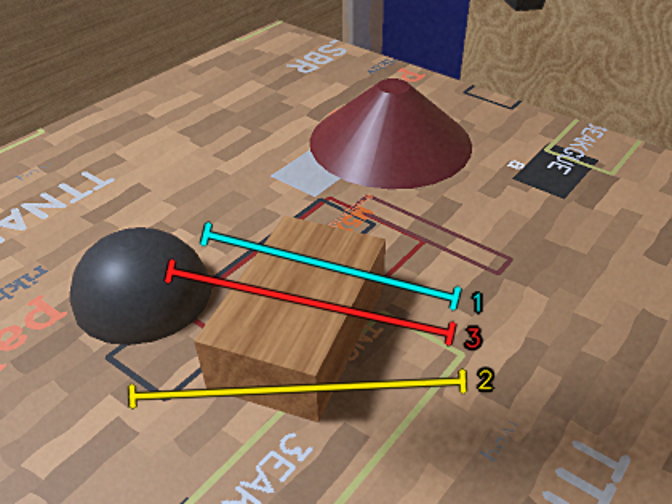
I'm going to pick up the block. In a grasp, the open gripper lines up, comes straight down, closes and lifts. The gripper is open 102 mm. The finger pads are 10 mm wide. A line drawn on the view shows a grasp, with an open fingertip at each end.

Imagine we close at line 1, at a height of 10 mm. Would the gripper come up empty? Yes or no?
No
